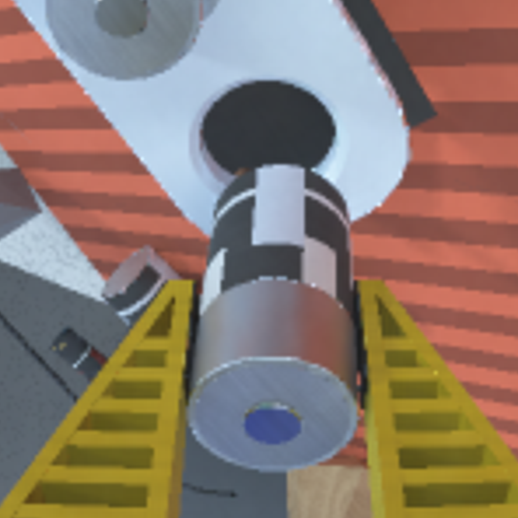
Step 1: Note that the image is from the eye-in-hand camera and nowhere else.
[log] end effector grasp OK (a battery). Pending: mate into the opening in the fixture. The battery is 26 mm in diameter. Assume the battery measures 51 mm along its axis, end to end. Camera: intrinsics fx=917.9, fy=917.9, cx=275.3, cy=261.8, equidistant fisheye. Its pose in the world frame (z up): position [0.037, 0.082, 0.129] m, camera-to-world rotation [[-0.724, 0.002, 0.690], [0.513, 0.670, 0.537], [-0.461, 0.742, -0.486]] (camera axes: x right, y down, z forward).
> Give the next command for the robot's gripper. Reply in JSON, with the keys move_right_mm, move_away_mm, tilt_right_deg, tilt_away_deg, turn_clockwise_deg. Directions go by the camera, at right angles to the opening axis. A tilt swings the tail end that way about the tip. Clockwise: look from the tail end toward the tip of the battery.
{"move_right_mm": -2.6, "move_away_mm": -6.8, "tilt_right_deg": 2, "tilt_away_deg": 0, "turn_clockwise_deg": 0}
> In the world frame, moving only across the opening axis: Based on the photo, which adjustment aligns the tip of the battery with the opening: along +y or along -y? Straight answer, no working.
-y
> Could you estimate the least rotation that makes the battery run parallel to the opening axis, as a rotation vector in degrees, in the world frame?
[-1, -2, 0]
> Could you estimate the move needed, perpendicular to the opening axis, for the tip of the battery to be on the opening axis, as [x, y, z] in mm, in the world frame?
[-1.1, -7.2, -0.7]
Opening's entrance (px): (268, 146)
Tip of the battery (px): (281, 221)
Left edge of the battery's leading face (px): (213, 219)
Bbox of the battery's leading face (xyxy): [214, 164, 349, 273]
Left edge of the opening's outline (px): (198, 146)
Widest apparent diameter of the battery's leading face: 136 px
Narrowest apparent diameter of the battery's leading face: 109 px
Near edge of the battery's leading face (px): (282, 163)
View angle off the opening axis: 31°
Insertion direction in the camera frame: [0.00, -0.63, 0.78]
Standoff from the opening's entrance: 15.9 mm
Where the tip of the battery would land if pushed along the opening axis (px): (281, 175)
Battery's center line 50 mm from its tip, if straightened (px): (283, 418)
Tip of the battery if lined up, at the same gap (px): (267, 191)
